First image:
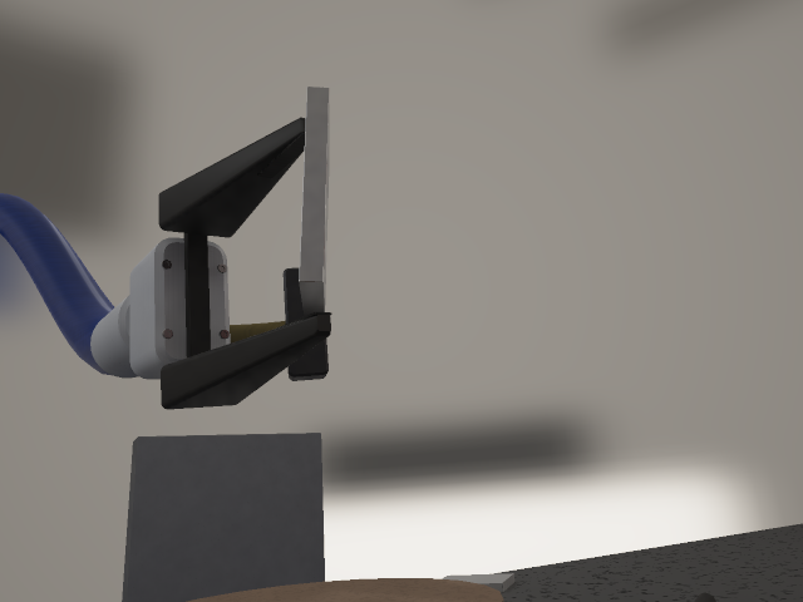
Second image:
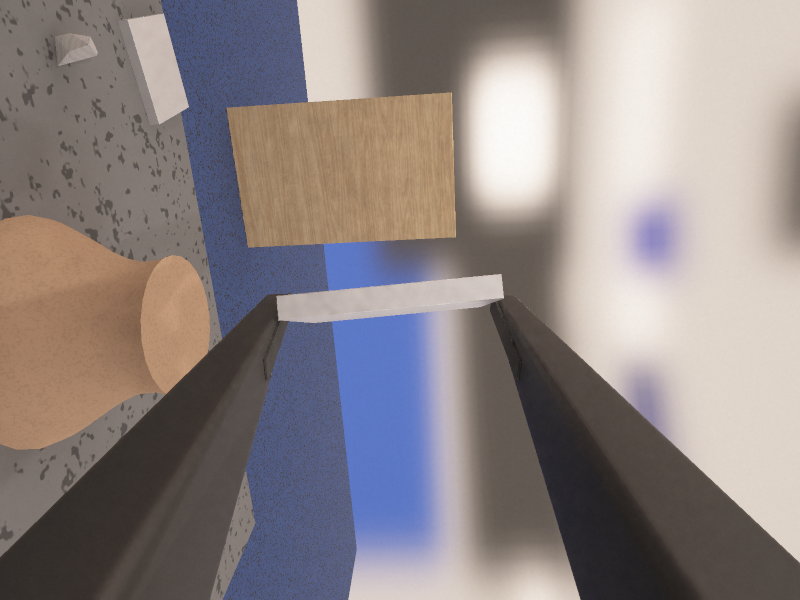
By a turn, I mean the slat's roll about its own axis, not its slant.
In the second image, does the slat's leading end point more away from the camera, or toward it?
Away
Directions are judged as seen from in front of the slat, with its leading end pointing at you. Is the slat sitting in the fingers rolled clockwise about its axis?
Yes
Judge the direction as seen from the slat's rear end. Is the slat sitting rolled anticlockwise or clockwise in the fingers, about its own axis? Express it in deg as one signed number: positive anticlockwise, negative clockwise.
6
